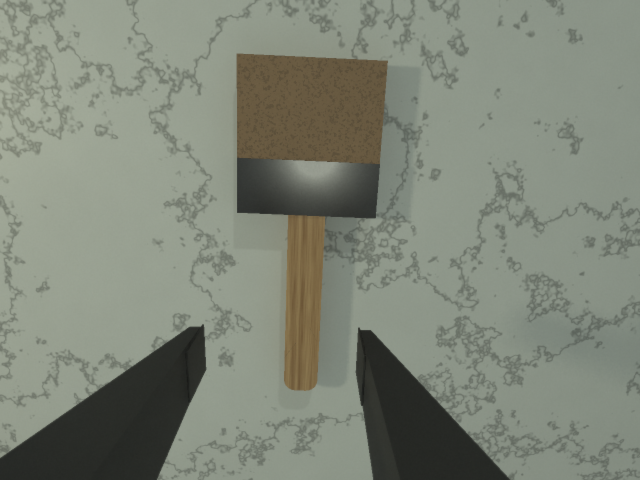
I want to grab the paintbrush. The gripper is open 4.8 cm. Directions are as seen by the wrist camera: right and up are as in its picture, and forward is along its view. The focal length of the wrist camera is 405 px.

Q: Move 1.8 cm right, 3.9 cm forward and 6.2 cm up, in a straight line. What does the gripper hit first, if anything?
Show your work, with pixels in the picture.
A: Path of the gripper's tip: (281, 348) to (333, 173)
Height above the table: 8.9 cm to 3.6 cm
Nothing is in the way.
Answer: Nothing
